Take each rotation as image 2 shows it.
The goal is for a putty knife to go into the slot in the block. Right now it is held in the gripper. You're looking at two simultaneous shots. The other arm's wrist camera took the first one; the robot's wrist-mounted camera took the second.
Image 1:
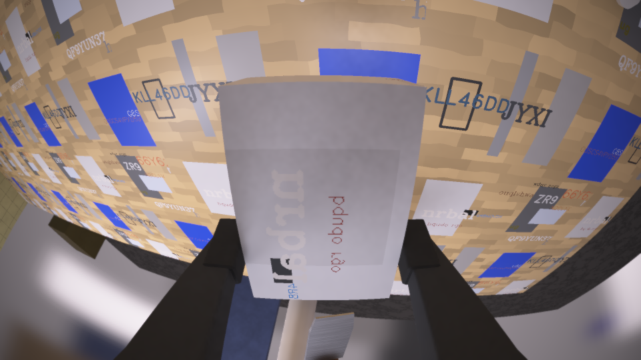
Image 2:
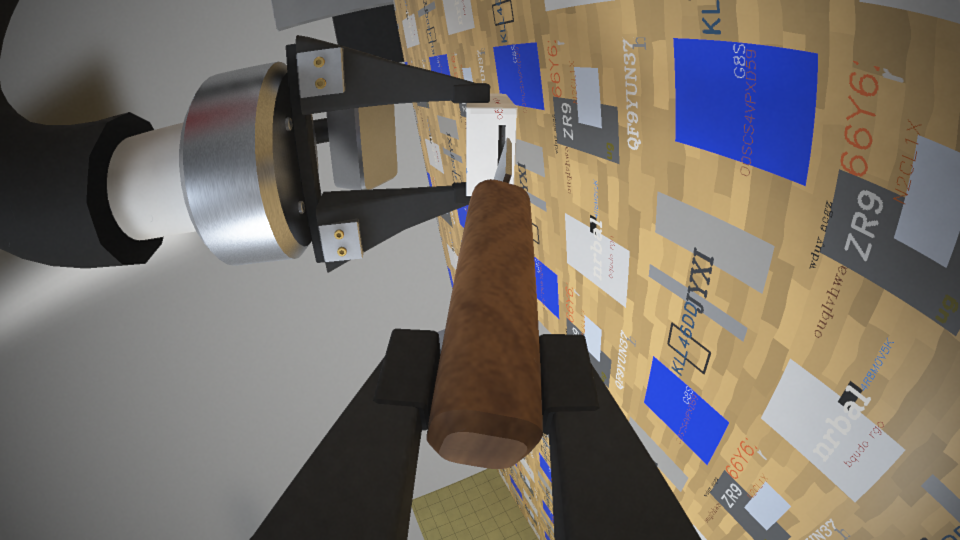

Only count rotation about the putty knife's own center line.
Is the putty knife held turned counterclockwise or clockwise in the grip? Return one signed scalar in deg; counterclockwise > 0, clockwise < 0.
-14

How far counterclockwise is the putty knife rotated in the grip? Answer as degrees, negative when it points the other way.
-14
